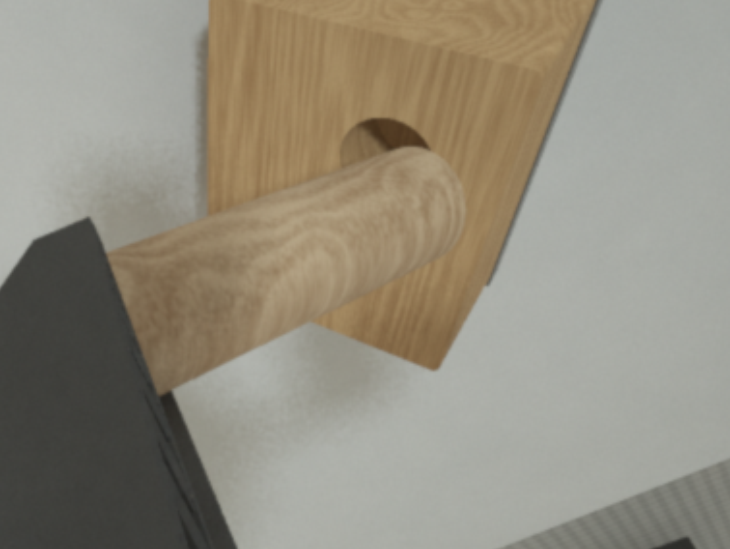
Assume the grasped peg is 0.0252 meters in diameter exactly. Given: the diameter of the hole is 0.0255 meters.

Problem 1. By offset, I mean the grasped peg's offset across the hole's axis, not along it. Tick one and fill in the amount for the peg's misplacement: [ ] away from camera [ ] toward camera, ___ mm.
Toward camera, 18.8 mm
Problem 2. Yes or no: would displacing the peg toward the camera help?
No
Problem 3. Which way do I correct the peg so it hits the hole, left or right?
left
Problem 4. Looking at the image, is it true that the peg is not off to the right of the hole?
No
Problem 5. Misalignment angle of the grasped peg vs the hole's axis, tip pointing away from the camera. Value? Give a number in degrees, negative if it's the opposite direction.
5
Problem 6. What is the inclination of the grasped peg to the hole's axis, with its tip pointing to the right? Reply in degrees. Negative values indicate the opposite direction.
21
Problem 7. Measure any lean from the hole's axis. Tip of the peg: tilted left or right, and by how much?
Right by 21°
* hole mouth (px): (385, 163)
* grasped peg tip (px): (412, 206)
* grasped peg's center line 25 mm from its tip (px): (336, 238)
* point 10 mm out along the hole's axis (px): (369, 183)
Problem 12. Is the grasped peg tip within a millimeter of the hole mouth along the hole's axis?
no
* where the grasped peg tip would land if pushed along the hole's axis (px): (463, 133)
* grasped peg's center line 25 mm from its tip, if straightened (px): (365, 274)
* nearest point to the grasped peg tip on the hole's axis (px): (332, 231)
